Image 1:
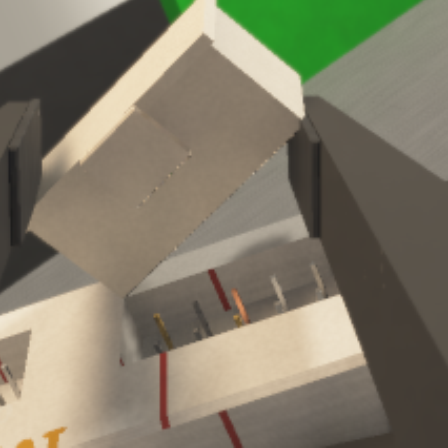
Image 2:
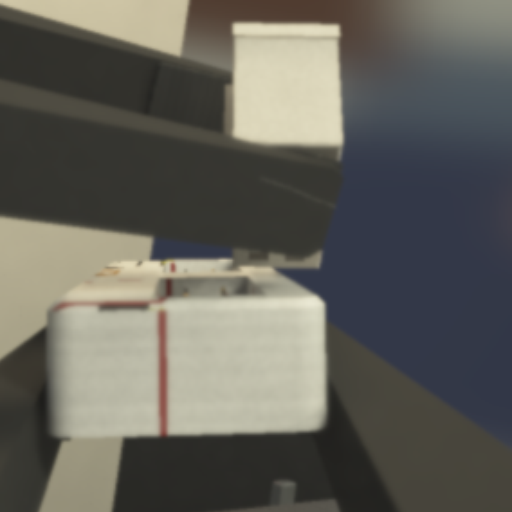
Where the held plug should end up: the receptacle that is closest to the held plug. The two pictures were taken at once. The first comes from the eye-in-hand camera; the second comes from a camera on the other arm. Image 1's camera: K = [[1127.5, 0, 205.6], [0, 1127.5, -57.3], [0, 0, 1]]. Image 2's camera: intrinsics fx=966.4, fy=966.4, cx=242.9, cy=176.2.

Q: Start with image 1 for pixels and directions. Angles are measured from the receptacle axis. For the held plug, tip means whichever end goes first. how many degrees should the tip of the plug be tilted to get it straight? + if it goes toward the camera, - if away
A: -8.4°

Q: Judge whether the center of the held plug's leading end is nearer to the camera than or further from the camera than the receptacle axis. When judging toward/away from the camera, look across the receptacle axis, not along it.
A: Further

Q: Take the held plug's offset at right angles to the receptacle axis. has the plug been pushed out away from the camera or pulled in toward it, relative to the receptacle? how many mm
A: pushed out away from the camera, 11.5 mm

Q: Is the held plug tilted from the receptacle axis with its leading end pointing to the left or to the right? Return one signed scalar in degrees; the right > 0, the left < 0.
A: 26.9

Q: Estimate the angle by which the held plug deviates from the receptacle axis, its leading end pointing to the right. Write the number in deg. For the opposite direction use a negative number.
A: 26.9

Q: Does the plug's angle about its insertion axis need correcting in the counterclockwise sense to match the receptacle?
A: Yes.

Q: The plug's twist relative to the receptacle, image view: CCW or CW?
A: CW

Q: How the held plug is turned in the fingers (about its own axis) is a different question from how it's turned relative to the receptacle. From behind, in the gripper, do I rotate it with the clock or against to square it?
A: against

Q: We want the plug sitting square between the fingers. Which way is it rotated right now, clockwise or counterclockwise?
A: Right now it's rotated clockwise, by 5.5°.
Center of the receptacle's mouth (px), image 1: (251, 288)
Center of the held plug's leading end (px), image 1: (213, 187)
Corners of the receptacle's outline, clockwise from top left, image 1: (123, 298), (374, 214), (394, 276), (119, 367)
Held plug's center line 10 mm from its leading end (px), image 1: (162, 147)
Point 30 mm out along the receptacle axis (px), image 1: (175, 111)
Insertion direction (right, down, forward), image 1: [0.35, 0.88, 0.33]
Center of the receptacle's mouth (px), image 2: (206, 285)
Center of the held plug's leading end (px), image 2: (281, 213)
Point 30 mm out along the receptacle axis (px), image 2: (203, 83)
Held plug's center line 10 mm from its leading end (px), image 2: (280, 156)
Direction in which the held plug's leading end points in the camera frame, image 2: [-0.01, 0.86, -0.50]
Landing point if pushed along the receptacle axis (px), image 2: (282, 283)
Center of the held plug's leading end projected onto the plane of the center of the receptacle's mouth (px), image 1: (237, 243)

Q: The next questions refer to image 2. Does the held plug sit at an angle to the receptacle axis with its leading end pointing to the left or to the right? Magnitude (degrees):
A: 1.2° left
